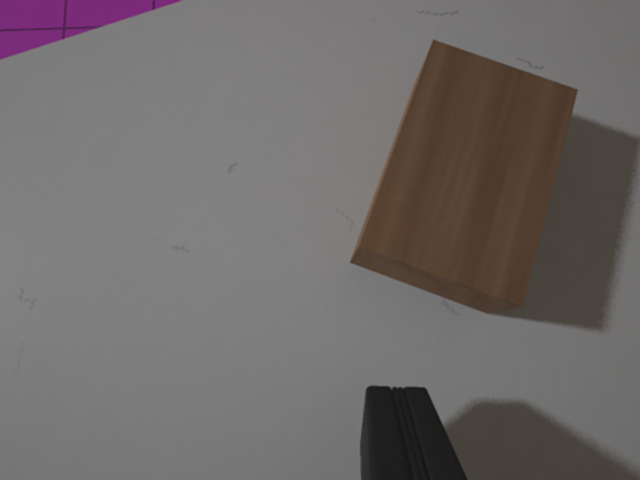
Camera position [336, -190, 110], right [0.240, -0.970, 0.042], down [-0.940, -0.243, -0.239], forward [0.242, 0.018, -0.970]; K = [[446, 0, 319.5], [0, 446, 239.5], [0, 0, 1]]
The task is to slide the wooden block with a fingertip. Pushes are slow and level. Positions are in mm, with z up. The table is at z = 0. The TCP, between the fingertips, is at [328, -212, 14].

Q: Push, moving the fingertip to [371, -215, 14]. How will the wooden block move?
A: It slides along with almost no turn.
